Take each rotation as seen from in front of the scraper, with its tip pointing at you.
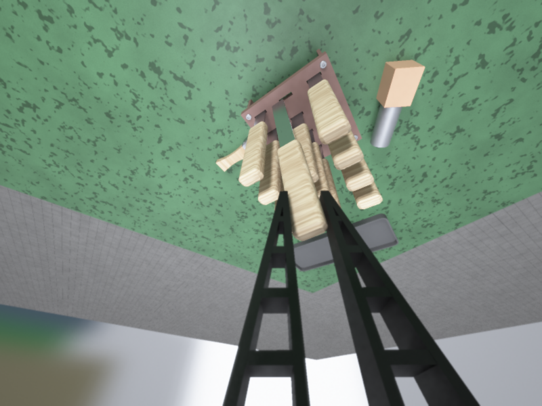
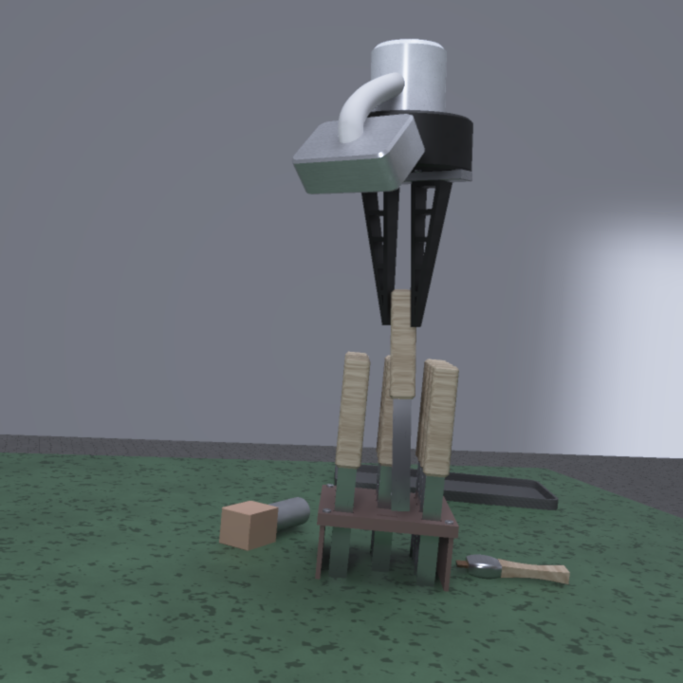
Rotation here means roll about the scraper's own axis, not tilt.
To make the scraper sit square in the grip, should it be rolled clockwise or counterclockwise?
Counterclockwise
